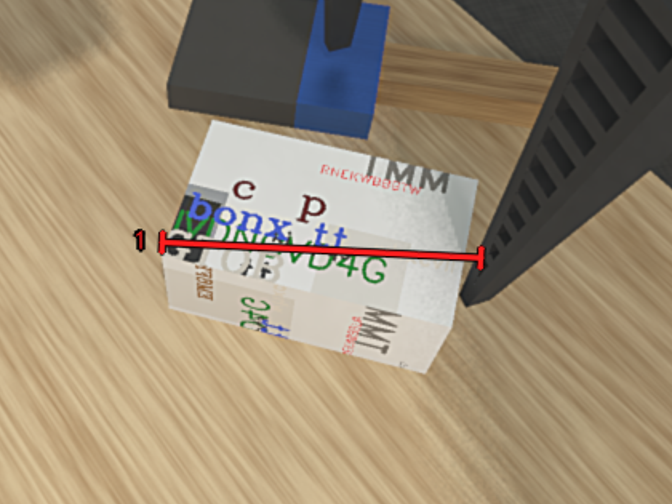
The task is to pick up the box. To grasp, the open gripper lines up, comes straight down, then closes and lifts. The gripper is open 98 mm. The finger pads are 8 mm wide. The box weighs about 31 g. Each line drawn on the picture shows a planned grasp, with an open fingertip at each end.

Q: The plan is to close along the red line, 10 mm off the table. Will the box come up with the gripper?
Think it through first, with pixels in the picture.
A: Open fingertips: (162, 242) and (480, 257)
Way in: clear.
The fingers overlap it by 22 mm from their tips.
Width at the pads: 84 mm
Once gripped, the pads press on it about 10° from head-on.
Weight: about 31 g
Center of mass: (318, 246), 2 mm horizontally from the middle of where it's gripped
The pads can hold that.
Answer: Yes.
